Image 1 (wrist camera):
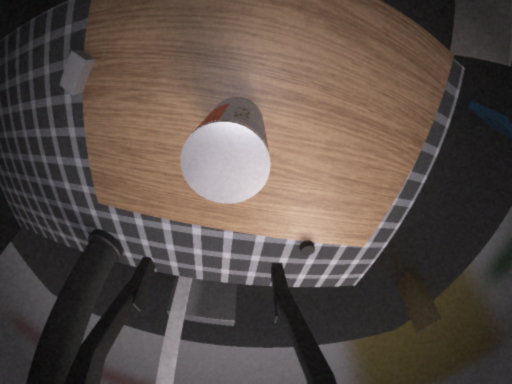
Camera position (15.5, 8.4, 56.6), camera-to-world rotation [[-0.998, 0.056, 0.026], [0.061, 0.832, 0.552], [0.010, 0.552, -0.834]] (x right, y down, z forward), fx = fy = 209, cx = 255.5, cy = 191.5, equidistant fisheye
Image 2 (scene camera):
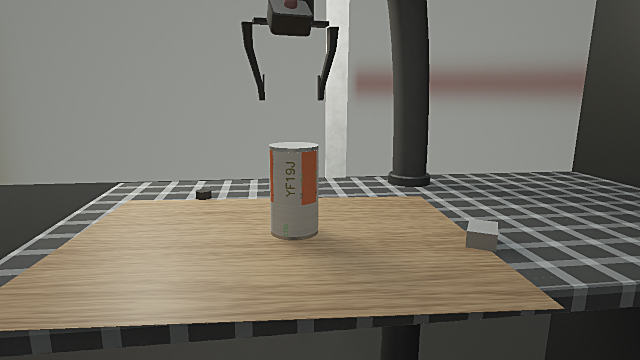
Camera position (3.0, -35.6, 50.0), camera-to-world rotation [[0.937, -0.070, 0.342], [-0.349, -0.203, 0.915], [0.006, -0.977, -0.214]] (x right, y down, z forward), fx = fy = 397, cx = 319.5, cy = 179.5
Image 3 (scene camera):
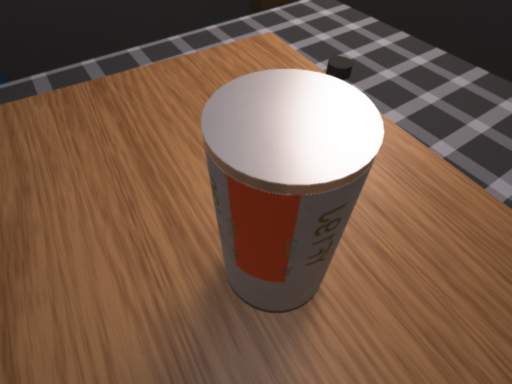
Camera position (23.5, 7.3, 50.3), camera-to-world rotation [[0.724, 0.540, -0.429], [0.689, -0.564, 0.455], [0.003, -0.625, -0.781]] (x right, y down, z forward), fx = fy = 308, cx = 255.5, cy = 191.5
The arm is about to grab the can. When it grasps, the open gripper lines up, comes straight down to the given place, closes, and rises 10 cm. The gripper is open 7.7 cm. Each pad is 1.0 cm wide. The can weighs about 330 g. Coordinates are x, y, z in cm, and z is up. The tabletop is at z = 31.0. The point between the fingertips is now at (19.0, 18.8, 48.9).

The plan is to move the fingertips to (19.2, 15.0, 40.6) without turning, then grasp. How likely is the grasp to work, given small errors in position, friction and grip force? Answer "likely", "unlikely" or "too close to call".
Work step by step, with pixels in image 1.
Open fingertips: (172, 156) and (261, 154)
Their height above the table: 9.6 cm
Way in: a finger hits the can at (264, 163).
Answer: unlikely

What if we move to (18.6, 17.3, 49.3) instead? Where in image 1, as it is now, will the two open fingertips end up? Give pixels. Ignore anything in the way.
(148, 252) and (279, 257)

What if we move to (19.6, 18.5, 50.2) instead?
(138, 274) and (262, 283)

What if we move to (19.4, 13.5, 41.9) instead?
(160, 146) and (258, 143)

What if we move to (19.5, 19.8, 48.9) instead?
(154, 270) and (264, 276)
